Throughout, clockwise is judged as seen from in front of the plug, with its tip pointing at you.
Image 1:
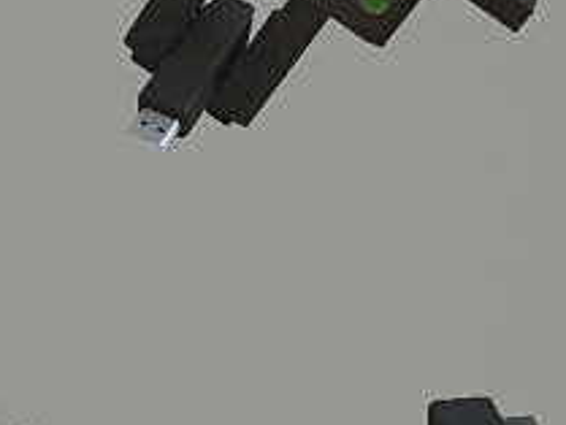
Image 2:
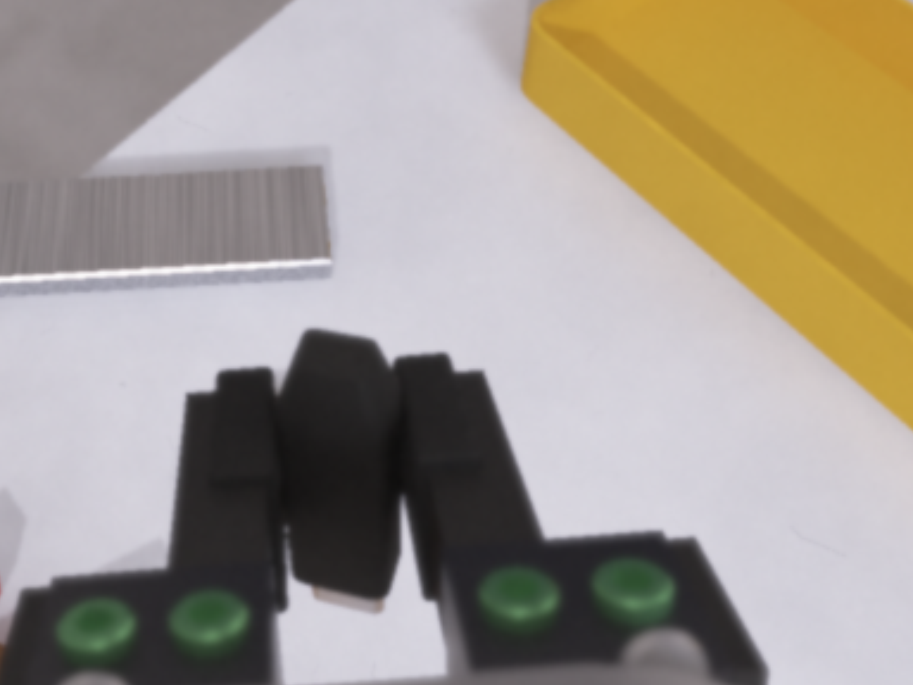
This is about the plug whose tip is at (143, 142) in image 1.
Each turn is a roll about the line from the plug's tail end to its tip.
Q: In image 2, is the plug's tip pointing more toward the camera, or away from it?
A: away

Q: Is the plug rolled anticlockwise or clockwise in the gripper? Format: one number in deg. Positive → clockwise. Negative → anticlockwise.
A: -20.2

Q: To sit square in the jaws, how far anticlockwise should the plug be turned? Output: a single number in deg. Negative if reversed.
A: -20.2
